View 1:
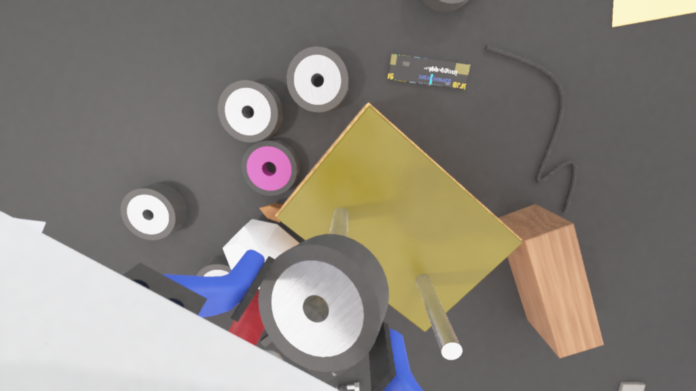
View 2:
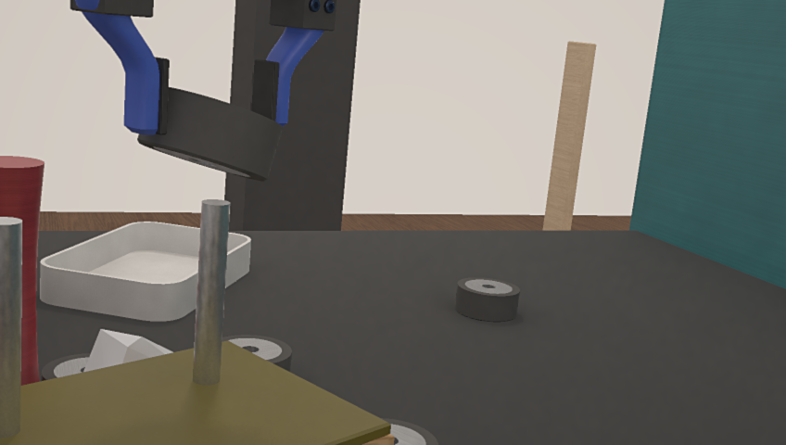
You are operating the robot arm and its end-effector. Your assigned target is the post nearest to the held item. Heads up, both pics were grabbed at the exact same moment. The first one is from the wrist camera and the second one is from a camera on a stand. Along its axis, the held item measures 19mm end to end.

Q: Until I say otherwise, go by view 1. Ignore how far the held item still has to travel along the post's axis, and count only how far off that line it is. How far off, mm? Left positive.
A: -0.9 mm
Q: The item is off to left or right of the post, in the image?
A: Right
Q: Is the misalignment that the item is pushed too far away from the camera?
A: Yes
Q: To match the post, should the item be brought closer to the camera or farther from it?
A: Closer
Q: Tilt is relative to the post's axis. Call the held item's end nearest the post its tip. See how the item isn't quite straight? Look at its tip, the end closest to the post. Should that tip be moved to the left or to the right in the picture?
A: Left
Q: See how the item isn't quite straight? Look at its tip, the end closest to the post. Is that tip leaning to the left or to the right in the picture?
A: Right
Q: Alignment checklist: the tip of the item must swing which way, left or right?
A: left
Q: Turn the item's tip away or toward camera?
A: toward
